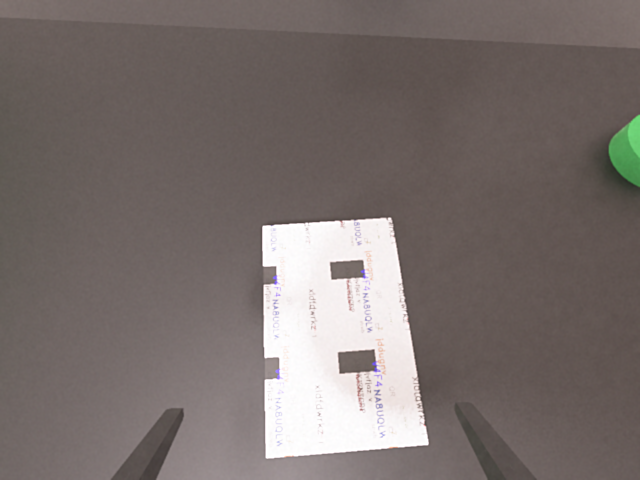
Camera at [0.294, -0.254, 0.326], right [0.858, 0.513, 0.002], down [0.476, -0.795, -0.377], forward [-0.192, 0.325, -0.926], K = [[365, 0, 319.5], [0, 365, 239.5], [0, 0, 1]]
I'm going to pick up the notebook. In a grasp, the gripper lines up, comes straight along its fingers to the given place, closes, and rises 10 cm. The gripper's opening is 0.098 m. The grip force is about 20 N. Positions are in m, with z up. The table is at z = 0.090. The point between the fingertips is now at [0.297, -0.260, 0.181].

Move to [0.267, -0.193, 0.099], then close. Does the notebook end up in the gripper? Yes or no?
Yes

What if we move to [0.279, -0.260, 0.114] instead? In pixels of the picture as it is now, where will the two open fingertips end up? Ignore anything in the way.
[199, 385] and [380, 381]

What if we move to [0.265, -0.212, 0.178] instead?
[197, 263] and [426, 259]

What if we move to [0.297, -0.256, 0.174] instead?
[195, 401] and [452, 396]

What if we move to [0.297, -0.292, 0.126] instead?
[180, 469] and [388, 464]
